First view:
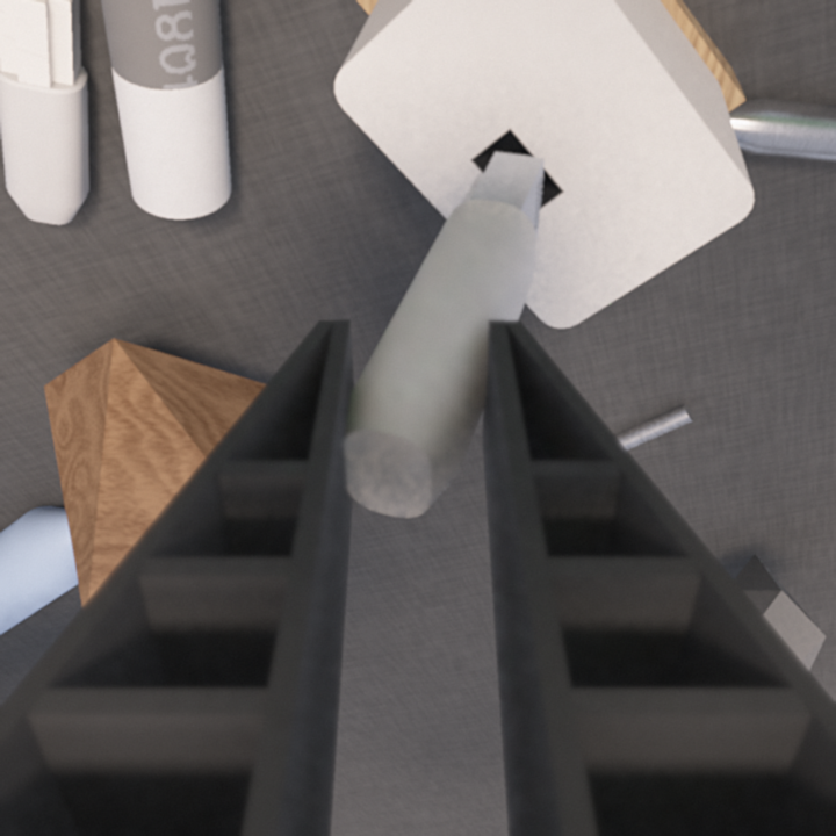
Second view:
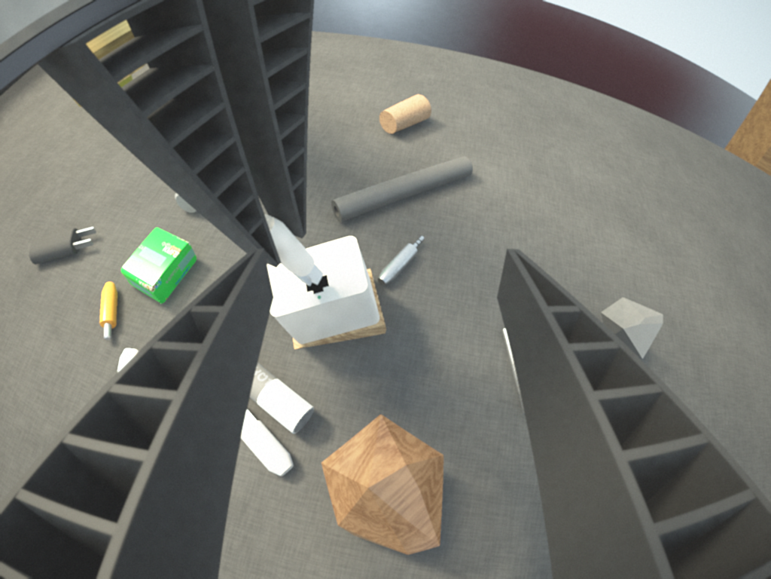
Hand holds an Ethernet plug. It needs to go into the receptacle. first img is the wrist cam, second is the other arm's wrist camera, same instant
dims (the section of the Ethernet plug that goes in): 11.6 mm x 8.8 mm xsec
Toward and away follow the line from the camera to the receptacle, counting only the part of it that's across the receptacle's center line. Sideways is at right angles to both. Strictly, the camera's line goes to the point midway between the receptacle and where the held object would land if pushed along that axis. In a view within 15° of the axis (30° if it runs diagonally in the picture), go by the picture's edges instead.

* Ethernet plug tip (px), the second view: [311, 275]

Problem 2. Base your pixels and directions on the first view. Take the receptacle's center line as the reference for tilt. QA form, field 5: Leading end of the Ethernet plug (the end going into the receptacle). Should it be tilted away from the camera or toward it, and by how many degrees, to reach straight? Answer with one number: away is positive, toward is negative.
2.7°

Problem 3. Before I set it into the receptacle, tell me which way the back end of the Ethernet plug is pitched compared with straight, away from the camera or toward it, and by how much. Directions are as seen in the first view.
Away from the camera by 2.7°

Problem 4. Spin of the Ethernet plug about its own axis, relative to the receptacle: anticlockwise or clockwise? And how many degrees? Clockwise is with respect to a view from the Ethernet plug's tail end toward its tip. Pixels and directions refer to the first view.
42.6° clockwise

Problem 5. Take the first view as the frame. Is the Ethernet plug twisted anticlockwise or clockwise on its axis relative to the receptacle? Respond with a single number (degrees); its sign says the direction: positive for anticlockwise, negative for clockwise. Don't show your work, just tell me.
-42.6

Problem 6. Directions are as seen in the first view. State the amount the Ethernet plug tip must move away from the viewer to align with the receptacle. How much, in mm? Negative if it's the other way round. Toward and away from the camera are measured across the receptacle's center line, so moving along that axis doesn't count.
1

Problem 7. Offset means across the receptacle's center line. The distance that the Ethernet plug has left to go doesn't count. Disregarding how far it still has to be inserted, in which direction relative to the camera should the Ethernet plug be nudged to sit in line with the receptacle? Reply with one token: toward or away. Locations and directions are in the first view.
away
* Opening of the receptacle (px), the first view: [517, 175]
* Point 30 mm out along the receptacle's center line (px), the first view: [505, 286]
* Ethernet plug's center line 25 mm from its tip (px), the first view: [470, 294]
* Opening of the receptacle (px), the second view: [317, 283]

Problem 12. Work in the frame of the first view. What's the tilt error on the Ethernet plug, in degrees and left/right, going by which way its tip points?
9.7° right
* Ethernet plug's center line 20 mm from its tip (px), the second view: [296, 259]
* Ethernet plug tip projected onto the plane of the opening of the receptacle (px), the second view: [315, 282]
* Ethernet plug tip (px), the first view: [517, 193]
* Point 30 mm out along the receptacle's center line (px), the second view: [298, 251]
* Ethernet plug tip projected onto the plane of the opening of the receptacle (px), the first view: [520, 169]
